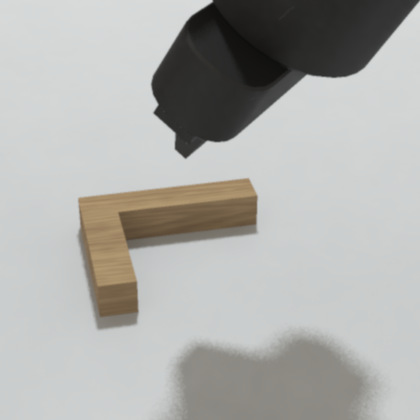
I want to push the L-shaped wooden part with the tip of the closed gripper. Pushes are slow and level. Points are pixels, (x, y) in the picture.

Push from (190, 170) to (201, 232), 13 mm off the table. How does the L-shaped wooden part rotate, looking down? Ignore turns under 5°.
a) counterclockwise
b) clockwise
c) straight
b
